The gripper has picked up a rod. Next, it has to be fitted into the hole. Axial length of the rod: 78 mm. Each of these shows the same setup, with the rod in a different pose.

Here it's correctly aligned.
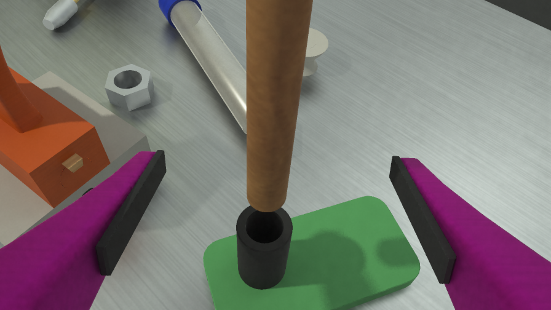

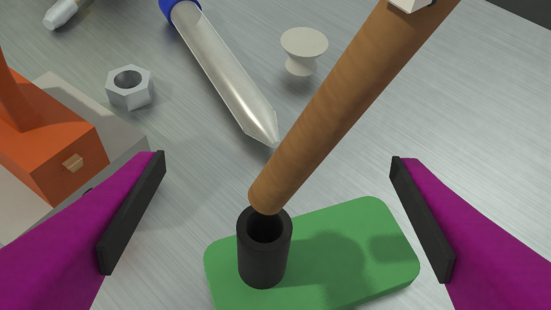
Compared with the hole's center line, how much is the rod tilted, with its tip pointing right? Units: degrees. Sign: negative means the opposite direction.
-21
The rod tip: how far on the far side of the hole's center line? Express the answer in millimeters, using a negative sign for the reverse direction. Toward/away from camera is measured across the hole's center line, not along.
+1.7
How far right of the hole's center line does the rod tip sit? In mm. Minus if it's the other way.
-0.2
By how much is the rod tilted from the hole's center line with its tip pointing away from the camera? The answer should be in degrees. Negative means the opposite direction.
-1
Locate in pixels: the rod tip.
(265, 198)
